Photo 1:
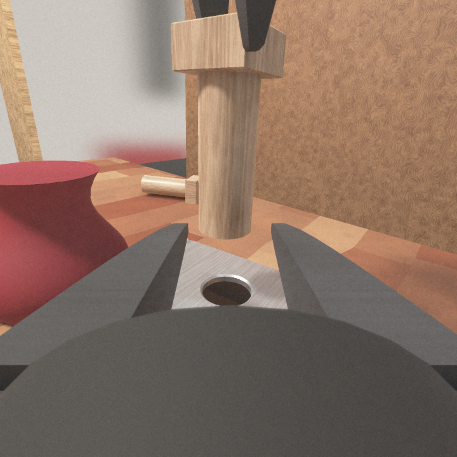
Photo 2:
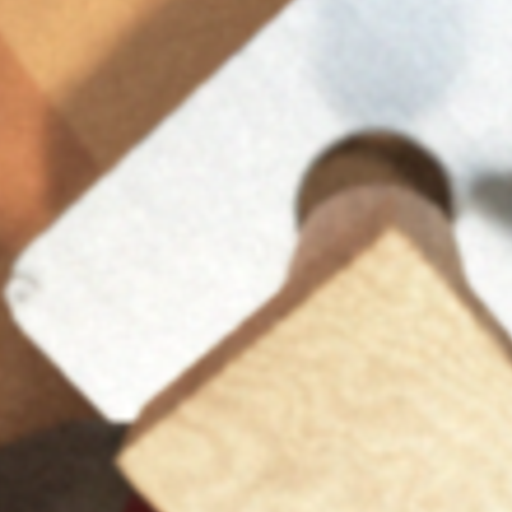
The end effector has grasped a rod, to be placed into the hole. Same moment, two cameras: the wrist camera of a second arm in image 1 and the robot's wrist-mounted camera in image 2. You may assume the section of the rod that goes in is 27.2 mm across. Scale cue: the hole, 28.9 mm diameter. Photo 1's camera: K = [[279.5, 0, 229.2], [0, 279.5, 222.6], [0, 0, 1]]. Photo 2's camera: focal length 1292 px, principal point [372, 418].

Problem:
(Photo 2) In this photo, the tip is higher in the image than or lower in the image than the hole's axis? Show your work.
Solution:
Tip at [377, 272], hole at [375, 212]
Gap along the axis ≈ 38.8 mm
Pushed straight in, it lands at [376, 228]
Its miss has a component of 16.5 px down in the image
Scale that way ≈ 5.41 px/mm
Offset = 16.5 / 5.41 = 3.0 mm
Answer: lower
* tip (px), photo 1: [224, 228]
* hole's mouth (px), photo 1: [227, 288]
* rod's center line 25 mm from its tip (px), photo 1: [226, 181]
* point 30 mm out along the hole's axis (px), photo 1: [229, 242]
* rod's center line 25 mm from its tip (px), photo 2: [376, 311]
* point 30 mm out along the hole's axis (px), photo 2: [376, 242]
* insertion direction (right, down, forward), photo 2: [0.00, -0.31, 0.95]
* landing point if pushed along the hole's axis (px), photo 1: [222, 289]

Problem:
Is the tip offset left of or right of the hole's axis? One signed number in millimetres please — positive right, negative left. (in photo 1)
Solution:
-2.9
